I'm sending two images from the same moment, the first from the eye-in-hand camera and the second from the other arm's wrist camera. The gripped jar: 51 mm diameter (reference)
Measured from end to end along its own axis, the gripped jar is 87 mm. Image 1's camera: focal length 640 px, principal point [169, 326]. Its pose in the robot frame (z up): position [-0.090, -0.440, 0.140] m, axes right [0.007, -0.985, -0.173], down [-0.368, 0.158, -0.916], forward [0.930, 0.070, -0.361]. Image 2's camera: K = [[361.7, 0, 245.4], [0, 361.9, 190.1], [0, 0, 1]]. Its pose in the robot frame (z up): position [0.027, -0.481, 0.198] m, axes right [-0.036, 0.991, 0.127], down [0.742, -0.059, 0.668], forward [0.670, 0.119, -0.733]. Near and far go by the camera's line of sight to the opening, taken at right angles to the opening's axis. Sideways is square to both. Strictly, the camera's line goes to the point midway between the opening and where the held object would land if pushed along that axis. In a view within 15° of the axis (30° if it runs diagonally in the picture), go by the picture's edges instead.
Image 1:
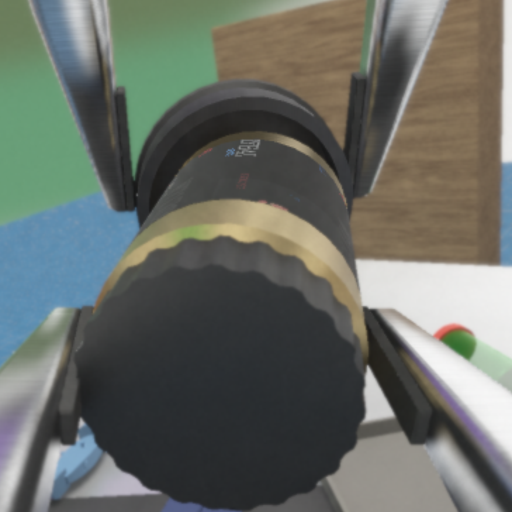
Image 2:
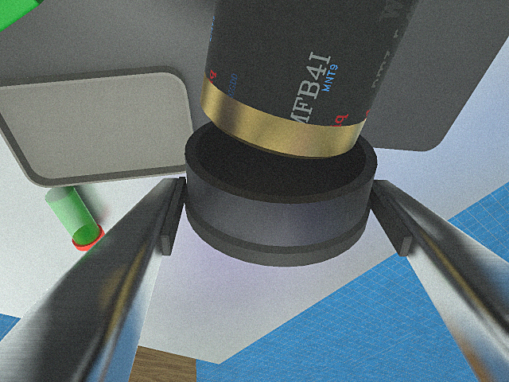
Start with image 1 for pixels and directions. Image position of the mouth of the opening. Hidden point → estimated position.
[244, 209]

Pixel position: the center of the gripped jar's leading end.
[253, 222]

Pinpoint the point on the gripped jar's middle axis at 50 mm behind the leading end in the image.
[236, 300]

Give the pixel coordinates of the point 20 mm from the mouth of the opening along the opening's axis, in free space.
[253, 233]

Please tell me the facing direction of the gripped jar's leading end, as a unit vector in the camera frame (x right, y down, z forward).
[0.19, -0.47, 0.86]

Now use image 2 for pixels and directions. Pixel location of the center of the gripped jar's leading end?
[277, 119]

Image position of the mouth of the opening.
[279, 147]

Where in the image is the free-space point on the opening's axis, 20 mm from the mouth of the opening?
[284, 88]

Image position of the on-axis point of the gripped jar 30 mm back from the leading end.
[306, 21]

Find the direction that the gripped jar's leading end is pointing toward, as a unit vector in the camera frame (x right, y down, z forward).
[-0.22, 0.80, 0.56]

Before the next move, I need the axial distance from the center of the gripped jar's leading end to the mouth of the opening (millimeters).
9.5 mm

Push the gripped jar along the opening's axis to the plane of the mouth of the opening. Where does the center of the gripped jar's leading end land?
[275, 146]

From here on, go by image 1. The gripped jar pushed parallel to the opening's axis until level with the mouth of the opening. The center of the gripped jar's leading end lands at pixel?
[249, 211]

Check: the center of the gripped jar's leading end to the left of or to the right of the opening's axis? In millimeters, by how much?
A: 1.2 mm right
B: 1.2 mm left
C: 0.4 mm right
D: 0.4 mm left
A

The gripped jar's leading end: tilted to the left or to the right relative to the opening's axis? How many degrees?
right, 11°

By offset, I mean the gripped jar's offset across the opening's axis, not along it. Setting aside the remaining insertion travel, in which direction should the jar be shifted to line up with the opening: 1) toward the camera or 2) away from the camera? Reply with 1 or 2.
1

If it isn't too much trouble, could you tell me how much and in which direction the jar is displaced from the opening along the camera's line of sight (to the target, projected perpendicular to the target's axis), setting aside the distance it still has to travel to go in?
1.1 mm away from the camera

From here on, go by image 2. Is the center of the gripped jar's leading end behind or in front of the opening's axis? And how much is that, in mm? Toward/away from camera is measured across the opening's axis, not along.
behind, 0.4 mm
